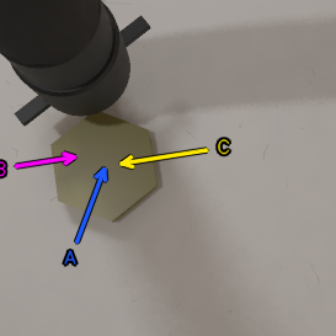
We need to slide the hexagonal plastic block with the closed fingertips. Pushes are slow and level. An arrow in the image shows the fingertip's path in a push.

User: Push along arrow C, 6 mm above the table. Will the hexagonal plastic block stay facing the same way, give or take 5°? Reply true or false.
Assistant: true
